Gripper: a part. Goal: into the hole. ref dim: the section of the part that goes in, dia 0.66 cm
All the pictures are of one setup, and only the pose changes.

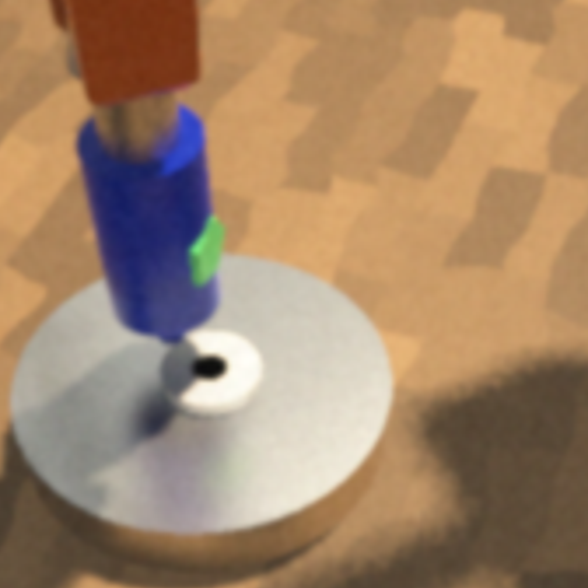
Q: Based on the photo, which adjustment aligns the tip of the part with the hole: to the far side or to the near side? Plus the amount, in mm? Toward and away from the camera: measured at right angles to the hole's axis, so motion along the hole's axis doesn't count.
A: near side, 6 mm
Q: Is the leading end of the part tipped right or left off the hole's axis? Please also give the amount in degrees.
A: right, 1.1°

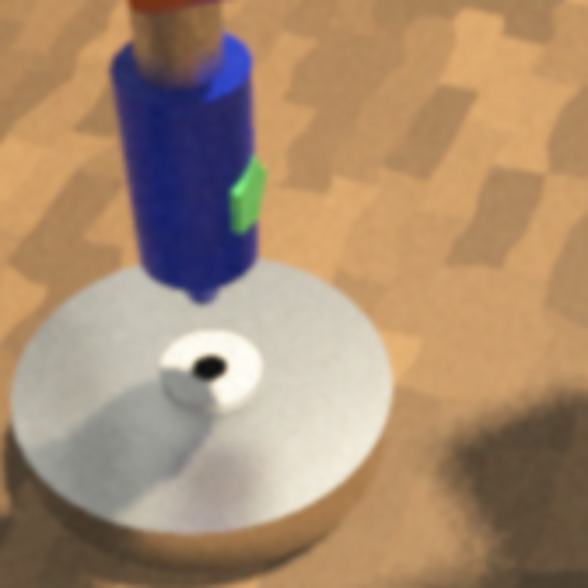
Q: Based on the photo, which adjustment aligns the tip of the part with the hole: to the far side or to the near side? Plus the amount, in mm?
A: 0 mm
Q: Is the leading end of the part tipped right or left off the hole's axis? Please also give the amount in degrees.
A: 0.0°
